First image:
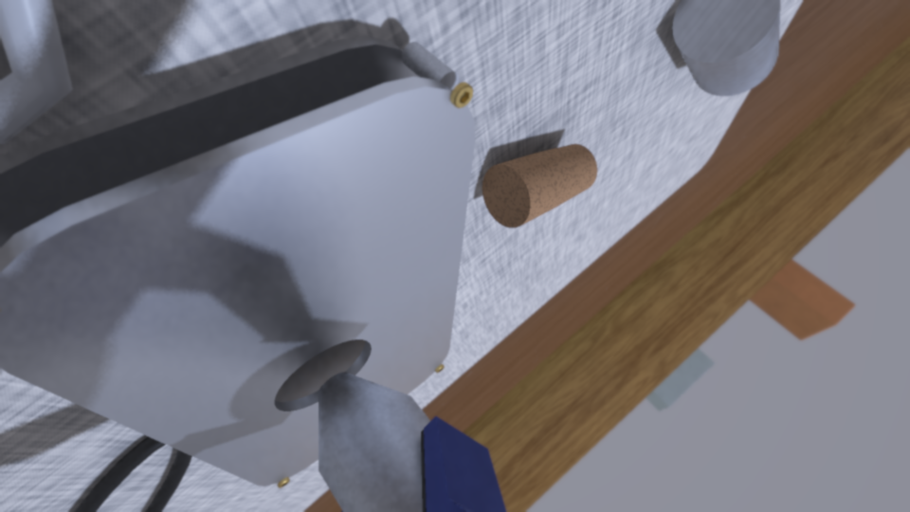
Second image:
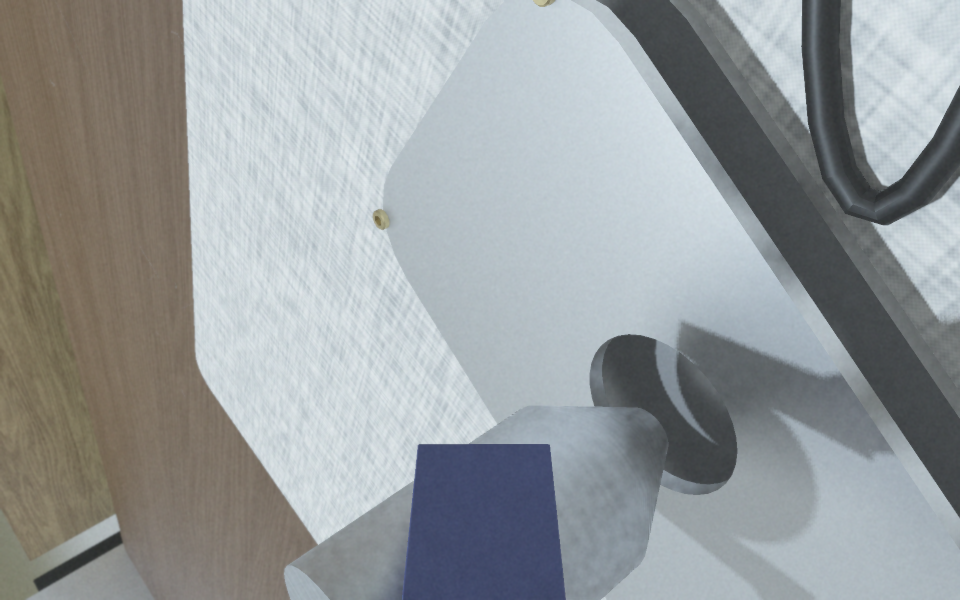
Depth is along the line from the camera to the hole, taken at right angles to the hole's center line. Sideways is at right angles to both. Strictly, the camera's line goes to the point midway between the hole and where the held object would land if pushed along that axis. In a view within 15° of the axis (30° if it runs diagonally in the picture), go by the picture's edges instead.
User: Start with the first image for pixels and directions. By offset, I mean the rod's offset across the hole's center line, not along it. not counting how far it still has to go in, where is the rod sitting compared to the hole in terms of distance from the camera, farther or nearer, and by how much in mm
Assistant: nearer, 1.0 mm
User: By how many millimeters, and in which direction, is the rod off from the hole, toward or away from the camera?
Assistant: 1.0 mm toward the camera
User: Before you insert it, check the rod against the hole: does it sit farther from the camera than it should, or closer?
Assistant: Closer
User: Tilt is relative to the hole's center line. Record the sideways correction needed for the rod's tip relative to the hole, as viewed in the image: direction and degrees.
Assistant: Right, 2.0°
